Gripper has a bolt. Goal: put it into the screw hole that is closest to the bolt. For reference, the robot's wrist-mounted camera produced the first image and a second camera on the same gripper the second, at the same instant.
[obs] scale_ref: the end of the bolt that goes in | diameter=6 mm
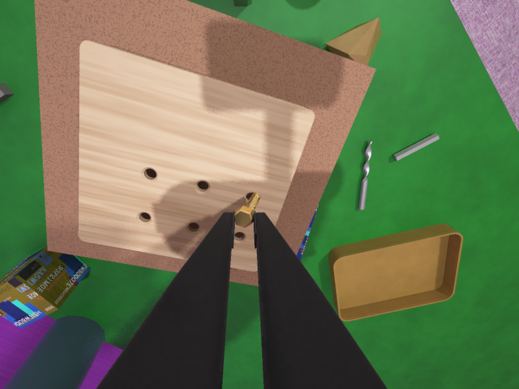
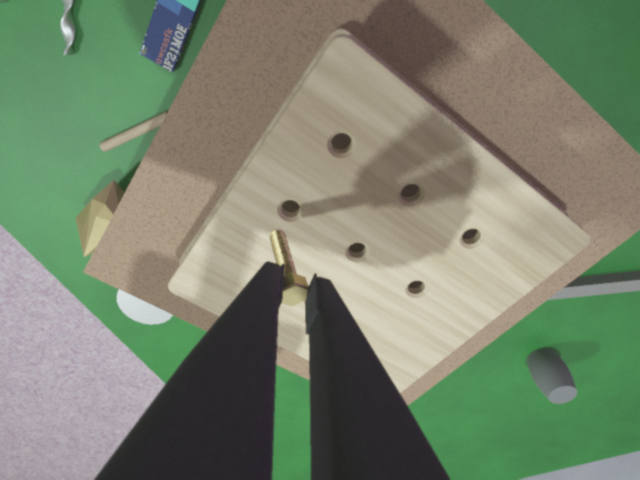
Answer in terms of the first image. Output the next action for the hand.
Swing the bolt's back end 16° right and 5° away from the camera, pivoting on its tip. Shift the bolt 3.0 mm left and 5.5 mm away from the camera. Then slide it straight in.
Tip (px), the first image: (255, 197)
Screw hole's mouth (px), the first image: (251, 198)
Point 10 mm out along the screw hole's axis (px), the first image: (252, 205)
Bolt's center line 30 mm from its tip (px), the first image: (242, 219)
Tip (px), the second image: (277, 235)
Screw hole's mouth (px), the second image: (290, 210)
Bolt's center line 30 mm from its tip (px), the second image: (293, 296)
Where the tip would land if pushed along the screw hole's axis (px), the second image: (279, 220)
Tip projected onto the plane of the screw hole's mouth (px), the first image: (255, 190)
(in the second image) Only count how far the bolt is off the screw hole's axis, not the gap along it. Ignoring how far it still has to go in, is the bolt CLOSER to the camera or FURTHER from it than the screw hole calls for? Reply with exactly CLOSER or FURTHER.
FURTHER
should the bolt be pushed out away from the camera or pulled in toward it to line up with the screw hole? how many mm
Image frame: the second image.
pulled in toward the camera, 5.2 mm
